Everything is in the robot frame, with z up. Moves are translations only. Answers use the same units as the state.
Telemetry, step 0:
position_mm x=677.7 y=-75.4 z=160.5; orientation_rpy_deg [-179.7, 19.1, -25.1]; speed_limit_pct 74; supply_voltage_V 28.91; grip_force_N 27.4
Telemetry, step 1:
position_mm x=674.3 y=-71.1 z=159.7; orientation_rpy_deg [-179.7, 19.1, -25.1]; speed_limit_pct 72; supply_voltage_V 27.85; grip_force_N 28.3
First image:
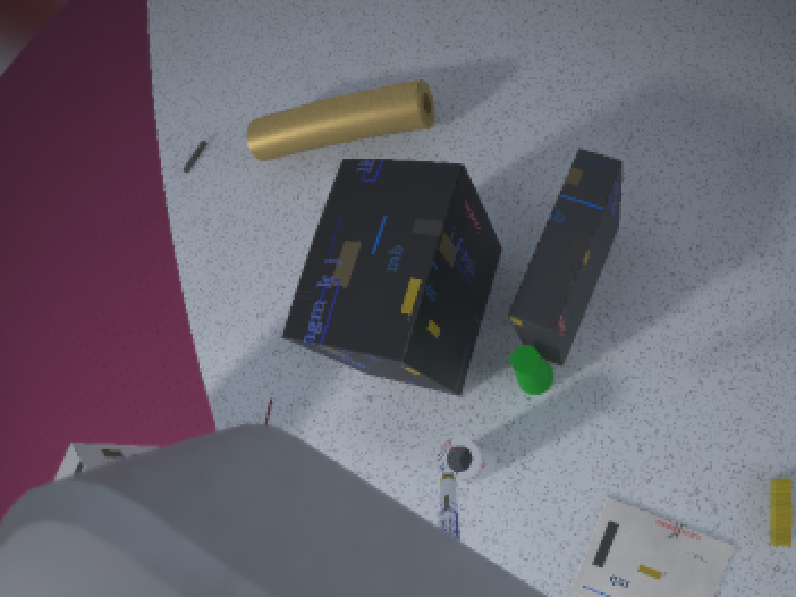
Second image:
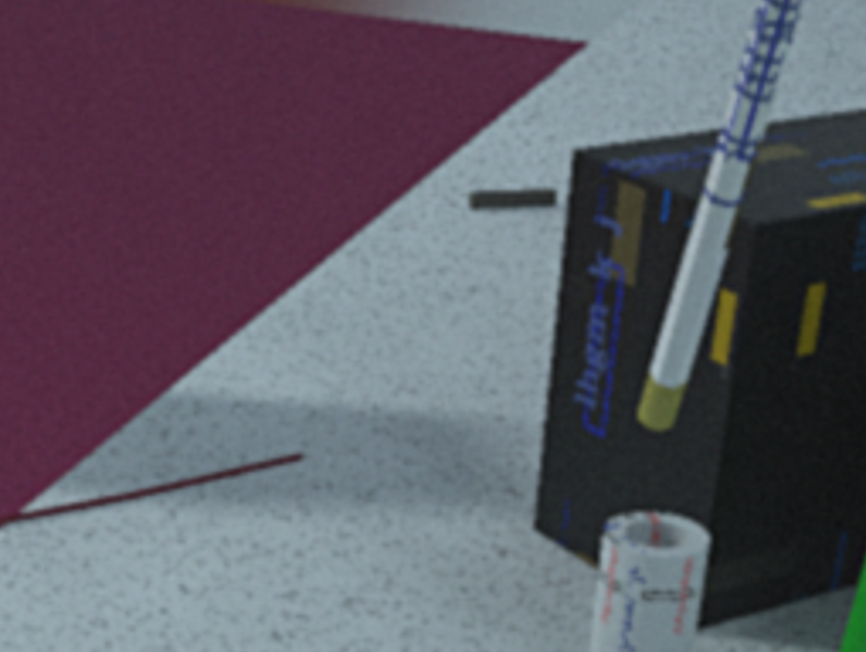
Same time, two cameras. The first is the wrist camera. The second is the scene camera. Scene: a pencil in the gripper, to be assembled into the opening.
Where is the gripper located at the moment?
x=674.3 y=-71.1 z=159.7
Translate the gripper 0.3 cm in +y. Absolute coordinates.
x=674.3 y=-68.1 z=159.7
